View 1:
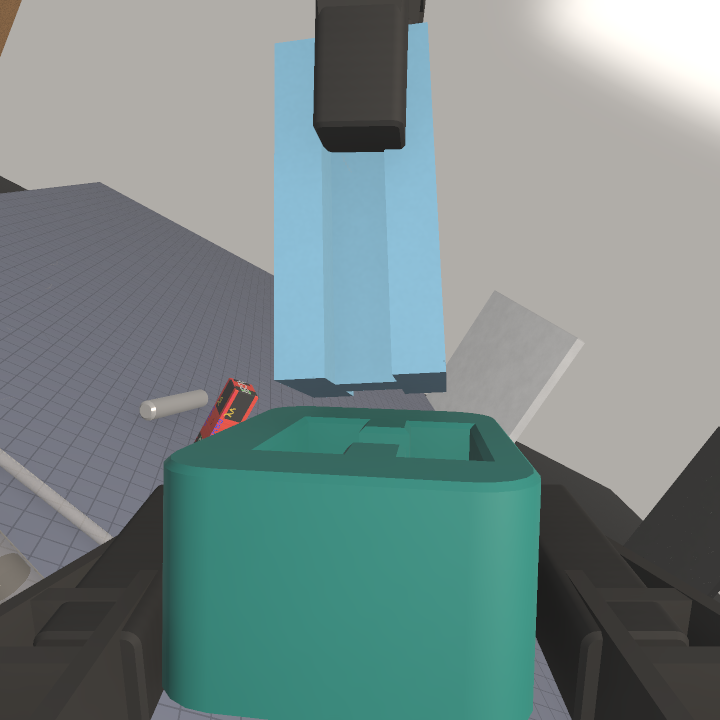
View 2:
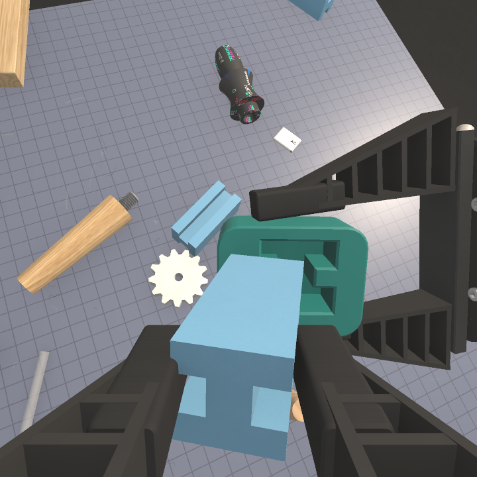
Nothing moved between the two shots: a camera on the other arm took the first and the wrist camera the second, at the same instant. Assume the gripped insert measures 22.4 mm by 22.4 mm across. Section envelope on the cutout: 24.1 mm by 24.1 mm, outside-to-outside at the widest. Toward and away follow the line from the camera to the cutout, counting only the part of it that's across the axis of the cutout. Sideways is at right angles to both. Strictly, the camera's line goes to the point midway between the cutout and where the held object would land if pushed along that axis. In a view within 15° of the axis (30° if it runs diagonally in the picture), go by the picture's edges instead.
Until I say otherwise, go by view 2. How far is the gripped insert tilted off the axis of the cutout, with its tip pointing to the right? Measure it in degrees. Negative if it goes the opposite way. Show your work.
Tip at [264, 291]
30 mm back along its center line: [247, 343]
If it were straight, that would be at [274, 336]
The difference has a component of 28.2 px to the left
At about 4.26 px/mm, that's 28.2 / 4.26 = 6.6 mm
Its rear end leans asin(6.6 / 30) = 13° that way, so its tip points to the right
So: 13
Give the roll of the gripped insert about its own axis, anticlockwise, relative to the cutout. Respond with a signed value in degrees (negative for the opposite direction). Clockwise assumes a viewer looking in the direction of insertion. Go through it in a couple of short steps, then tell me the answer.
Across its tip, its midline runs from [229, 287] to [301, 295]
Matched to the cutout, that would run from [229, 288] to [301, 294]
So it's rolled about 2° clockwise
So: -2
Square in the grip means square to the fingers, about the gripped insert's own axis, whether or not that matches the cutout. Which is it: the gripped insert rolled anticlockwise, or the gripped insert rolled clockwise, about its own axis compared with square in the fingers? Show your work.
Across its tip, its midline runs from [229, 287] to [301, 295]
Square in the fingers, that would run from [229, 288] to [301, 294]
So it's rolled about 2° clockwise
So: Clockwise
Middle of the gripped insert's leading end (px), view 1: [369, 386]
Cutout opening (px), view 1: [380, 434]
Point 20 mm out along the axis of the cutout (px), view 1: [384, 277]
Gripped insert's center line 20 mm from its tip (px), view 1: [366, 257]
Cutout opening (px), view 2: [297, 278]
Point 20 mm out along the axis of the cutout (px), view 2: [310, 301]
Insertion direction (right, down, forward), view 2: [-0.01, -0.21, 0.98]
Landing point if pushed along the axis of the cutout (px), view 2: [263, 285]
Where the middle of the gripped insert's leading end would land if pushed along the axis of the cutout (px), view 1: [369, 420]
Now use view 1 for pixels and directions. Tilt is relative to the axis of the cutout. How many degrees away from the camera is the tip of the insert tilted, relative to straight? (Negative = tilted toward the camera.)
-12°
